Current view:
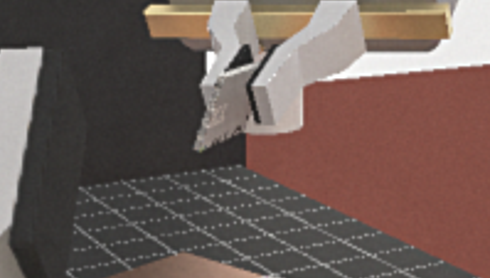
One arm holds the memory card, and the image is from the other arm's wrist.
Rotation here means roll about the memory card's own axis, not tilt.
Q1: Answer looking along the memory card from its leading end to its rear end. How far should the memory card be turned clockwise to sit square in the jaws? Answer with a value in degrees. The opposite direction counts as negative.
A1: -23.3

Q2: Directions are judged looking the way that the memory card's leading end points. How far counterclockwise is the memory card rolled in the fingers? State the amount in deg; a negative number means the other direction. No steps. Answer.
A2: 23.3

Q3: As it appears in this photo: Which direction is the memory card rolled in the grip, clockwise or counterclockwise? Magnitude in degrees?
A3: clockwise, 23.3°
